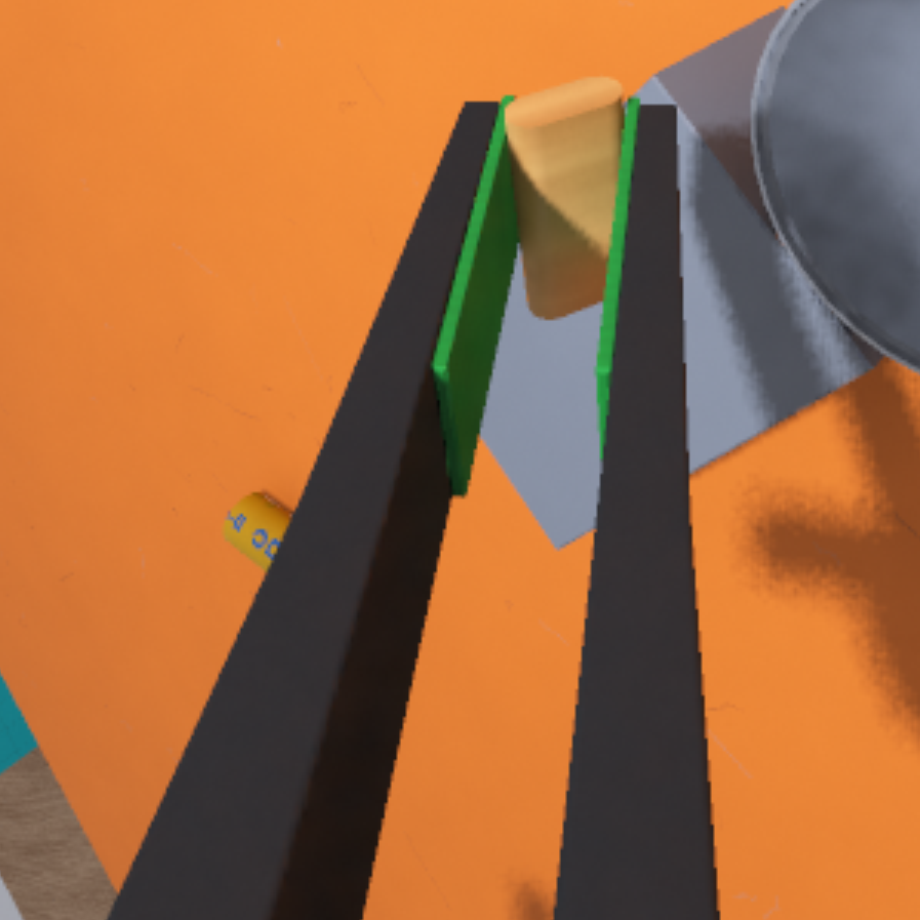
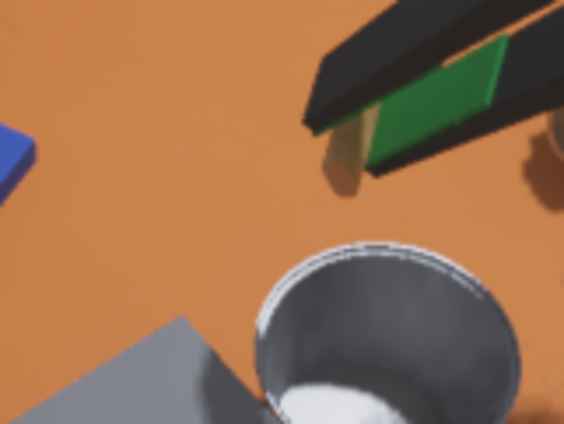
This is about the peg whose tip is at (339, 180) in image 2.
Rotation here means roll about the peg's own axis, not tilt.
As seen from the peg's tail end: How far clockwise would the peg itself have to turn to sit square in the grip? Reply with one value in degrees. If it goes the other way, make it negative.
29
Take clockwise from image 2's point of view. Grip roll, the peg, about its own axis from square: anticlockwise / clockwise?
Clockwise
